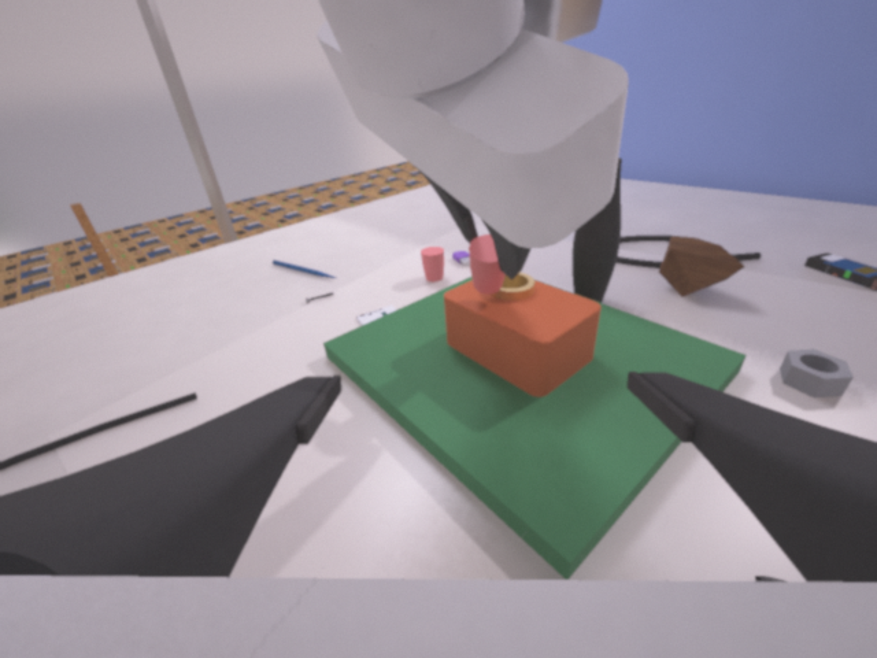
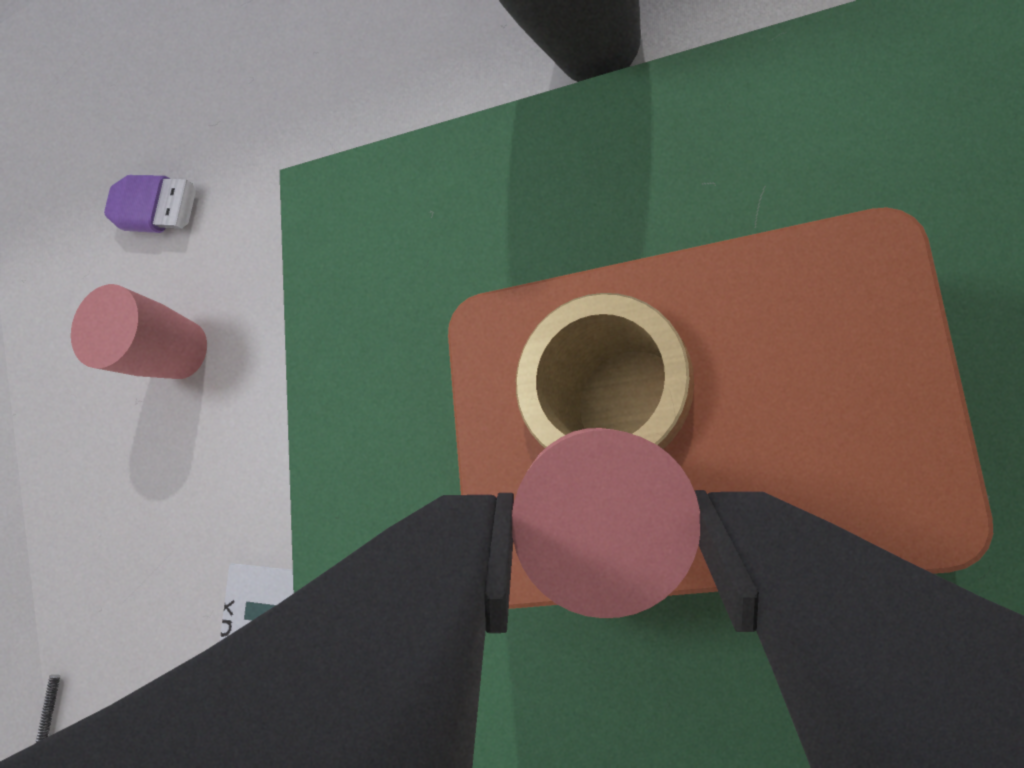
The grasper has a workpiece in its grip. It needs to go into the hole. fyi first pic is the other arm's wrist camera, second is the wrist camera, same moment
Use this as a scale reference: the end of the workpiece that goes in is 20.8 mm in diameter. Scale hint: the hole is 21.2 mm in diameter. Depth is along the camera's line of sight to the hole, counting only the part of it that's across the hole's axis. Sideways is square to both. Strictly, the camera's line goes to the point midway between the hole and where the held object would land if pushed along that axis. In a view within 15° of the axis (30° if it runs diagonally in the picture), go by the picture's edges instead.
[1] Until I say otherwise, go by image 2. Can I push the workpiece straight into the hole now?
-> No. Tilt the workpiece's back end 21 degrees farther from the camera, pivoting on its leading end. Shift the workpiece 16.2 mm up in the image and 8.4 mm farther from the camera. Then push it straight in.
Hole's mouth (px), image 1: [511, 280]
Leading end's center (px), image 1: [487, 283]
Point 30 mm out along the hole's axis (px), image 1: [512, 233]
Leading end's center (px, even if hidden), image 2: [591, 490]
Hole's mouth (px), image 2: [598, 378]
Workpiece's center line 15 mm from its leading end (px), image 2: [598, 506]
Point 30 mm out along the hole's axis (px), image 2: [541, 333]
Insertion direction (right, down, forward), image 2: [0.34, 0.18, 0.92]
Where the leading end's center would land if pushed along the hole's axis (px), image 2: [597, 492]
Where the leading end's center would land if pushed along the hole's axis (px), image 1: [487, 289]
